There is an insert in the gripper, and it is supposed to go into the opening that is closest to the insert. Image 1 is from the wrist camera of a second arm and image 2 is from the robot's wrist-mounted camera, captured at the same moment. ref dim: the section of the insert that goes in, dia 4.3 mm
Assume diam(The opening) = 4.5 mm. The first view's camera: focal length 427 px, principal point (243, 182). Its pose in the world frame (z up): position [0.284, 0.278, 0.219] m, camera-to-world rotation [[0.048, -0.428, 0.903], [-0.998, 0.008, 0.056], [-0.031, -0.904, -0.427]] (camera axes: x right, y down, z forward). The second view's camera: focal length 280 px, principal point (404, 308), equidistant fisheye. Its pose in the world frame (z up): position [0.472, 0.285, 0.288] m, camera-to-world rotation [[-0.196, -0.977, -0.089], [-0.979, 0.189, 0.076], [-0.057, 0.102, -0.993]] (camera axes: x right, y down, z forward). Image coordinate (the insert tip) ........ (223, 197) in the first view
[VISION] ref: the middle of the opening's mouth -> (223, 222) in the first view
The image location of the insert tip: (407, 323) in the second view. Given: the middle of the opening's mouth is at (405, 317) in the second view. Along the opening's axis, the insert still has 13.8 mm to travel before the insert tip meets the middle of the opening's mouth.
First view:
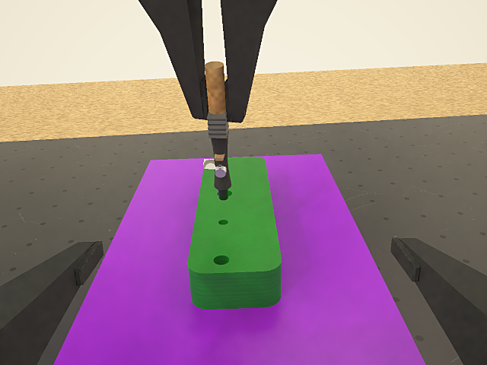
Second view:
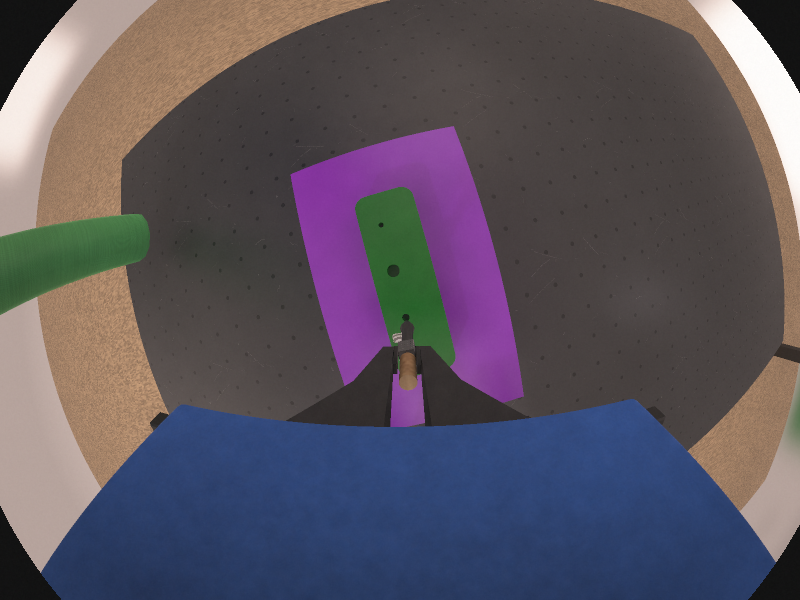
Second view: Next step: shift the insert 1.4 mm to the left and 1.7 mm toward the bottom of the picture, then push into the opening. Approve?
No. That move goes the wrong way. Tilt the insert's rear end 3° to the left and 12° toward the top of the picture, pivoting on its tip. Move the insert 1.4 mm to the left and 1.7 mm toward the top of the picture. Then slide it straight in.
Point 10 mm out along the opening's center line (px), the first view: (222, 202)
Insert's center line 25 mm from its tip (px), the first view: (220, 149)
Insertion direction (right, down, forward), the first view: [0.03, 0.90, 0.43]
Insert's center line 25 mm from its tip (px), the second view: (407, 342)
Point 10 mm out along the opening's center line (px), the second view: (404, 319)
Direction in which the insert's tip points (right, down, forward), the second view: [0.00, -0.30, 0.95]
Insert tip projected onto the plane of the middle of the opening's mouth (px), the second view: (408, 320)
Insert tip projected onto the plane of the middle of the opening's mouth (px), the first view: (225, 224)

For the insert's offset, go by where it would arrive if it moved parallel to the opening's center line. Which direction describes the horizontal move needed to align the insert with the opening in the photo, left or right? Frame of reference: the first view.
Left

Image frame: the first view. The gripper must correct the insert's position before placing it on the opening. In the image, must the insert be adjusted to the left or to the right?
To the left

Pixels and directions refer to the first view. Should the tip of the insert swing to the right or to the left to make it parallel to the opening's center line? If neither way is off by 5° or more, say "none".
none
